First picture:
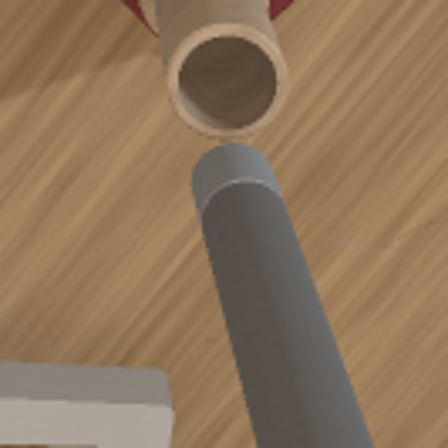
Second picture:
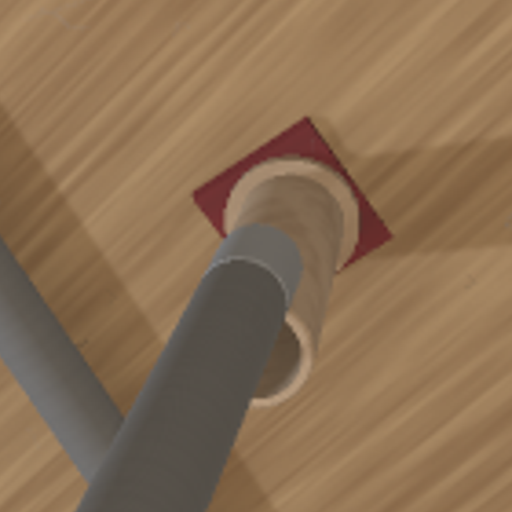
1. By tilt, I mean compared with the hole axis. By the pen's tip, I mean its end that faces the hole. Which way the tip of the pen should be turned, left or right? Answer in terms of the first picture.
It should be turned to the right.
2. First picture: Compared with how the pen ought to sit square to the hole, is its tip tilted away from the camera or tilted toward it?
Toward it
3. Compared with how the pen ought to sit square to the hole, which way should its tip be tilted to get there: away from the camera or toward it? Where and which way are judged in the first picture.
Away from the camera
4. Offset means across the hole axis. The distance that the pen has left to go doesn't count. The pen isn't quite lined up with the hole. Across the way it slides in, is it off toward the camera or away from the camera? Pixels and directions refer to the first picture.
away
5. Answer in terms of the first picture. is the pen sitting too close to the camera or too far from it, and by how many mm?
too far from the camera, 12 mm
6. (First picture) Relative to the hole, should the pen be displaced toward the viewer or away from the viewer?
Toward the viewer
